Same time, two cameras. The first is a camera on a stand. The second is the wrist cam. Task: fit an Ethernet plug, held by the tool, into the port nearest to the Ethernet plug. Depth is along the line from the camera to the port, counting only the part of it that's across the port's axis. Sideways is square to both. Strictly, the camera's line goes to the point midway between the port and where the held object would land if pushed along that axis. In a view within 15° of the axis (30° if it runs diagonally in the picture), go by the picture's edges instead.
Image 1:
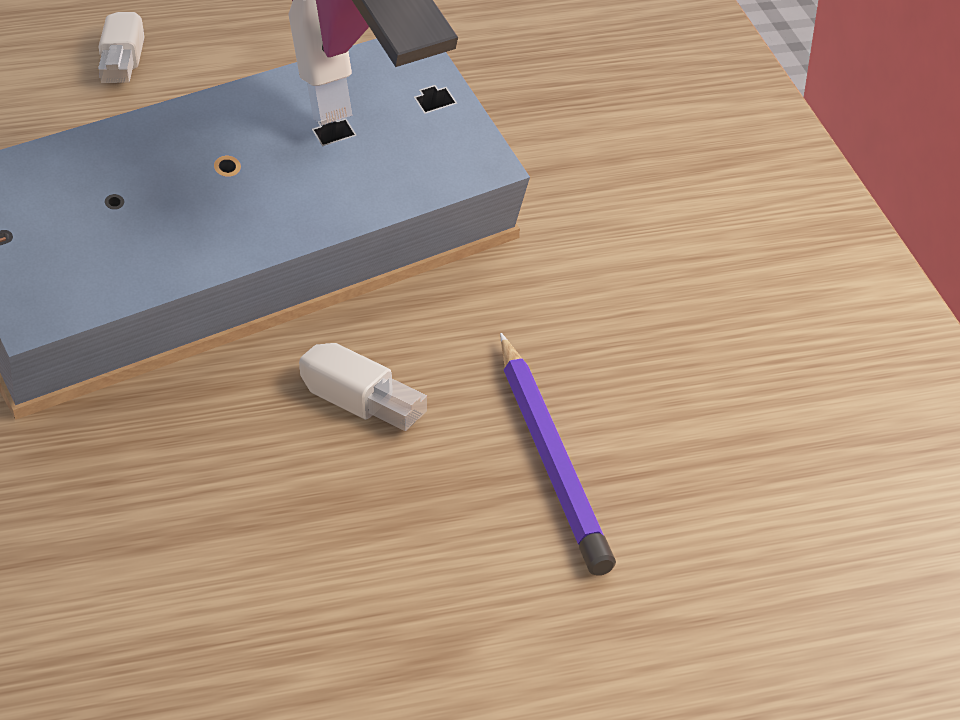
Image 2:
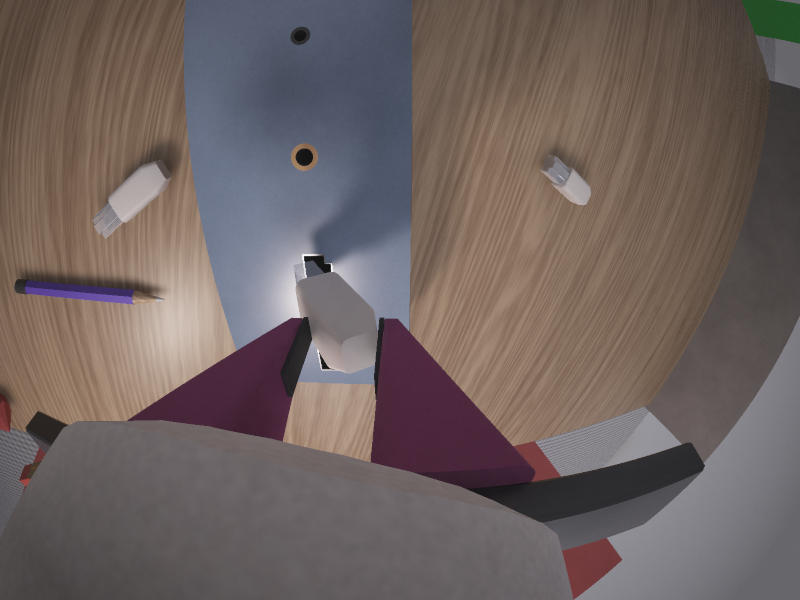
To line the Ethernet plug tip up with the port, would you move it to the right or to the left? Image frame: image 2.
Right

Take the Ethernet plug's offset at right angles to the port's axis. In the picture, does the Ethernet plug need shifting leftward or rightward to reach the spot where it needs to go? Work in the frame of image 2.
It needs shifting rightward.

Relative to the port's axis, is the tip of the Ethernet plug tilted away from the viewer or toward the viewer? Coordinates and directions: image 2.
Away

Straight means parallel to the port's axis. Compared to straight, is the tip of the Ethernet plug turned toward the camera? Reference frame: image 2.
No

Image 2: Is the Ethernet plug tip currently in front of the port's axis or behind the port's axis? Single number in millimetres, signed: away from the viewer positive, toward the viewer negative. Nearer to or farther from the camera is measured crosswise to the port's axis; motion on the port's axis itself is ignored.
-1.1

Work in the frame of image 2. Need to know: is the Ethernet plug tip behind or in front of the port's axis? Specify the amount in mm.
In front, 1.1 mm
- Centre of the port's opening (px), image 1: [334, 132]
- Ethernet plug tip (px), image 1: [333, 118]
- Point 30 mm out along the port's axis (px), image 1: [342, 73]
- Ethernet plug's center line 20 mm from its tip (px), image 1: [323, 62]
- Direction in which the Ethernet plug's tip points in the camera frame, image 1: [0.11, 0.85, 0.51]
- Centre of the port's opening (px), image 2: [315, 271]
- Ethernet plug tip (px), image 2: [305, 278]
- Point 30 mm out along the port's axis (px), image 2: [291, 318]
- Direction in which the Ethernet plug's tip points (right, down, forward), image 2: [-0.51, -0.42, 0.75]
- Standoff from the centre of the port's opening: 9.5 mm
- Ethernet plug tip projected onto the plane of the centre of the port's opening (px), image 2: [312, 266]
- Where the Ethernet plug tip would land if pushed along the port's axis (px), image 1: [330, 136]

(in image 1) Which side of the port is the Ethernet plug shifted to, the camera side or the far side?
The camera side, 1.9 mm.

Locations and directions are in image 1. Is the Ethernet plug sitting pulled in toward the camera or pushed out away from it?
Pulled in toward the camera, 1.9 mm.
